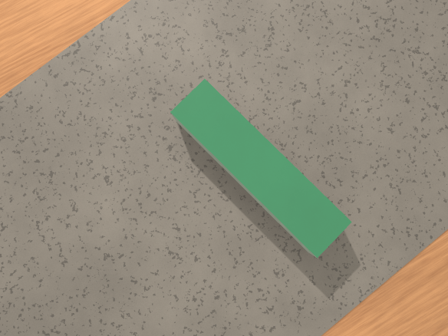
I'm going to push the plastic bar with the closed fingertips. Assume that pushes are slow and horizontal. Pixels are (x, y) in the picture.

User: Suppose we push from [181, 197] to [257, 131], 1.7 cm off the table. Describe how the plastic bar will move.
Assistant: It slides, and turns clockwise by about 35° (seen from above).
